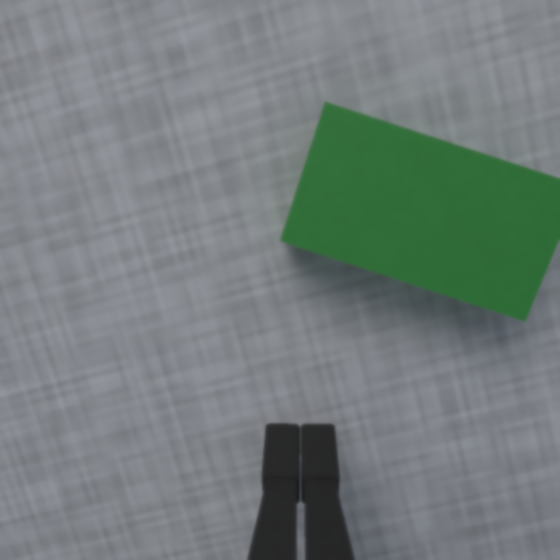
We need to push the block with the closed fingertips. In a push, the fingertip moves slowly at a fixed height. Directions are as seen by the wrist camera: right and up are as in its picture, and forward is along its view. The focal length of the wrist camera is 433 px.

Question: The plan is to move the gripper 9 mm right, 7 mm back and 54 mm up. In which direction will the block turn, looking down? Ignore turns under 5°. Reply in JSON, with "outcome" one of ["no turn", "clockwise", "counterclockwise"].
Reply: {"outcome": "clockwise"}

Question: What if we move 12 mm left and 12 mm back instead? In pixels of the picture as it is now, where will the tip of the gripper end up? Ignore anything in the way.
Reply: (249, 455)
